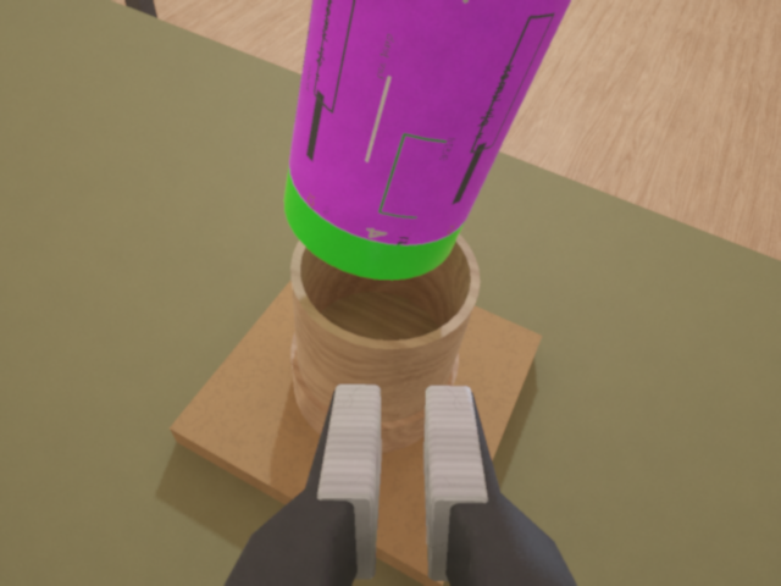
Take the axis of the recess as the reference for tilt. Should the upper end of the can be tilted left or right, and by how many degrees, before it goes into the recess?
Left, 9 degrees
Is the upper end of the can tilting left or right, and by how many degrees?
Right, 9 degrees
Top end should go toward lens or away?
toward
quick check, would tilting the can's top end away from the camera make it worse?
yes
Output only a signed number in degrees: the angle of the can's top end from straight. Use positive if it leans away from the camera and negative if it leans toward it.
3
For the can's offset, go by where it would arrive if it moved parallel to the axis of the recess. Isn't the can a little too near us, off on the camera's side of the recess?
No
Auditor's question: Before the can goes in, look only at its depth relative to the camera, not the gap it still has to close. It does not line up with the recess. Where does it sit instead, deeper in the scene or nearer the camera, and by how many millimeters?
Deeper in the scene, 2.7 mm
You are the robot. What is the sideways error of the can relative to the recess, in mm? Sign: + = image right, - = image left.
-5.5 mm
